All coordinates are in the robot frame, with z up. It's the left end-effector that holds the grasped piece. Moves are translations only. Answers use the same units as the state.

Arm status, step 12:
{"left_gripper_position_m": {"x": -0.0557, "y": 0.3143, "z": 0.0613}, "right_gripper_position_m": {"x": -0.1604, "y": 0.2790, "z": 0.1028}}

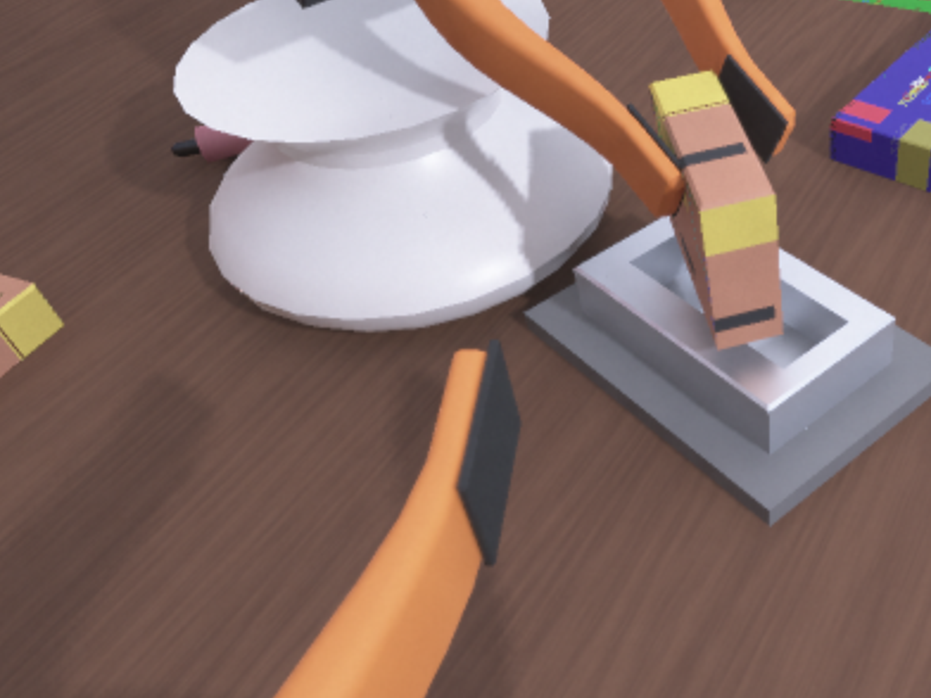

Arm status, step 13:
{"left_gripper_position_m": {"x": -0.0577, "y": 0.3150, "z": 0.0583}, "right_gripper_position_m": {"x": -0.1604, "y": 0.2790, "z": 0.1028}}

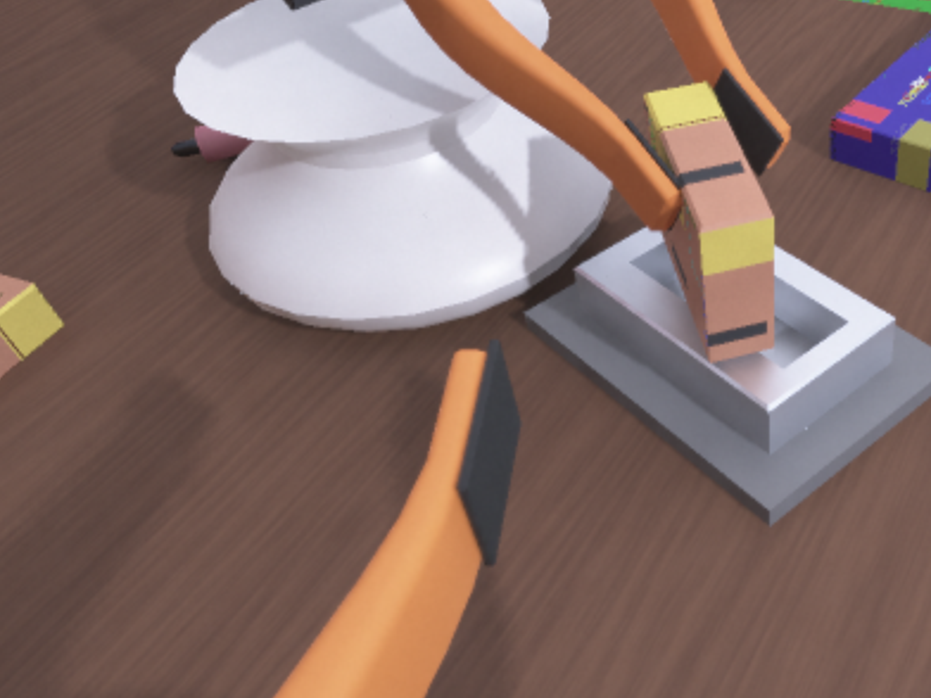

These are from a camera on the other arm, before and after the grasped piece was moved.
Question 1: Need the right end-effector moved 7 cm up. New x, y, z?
{"x": -0.1604, "y": 0.2790, "z": 0.1728}
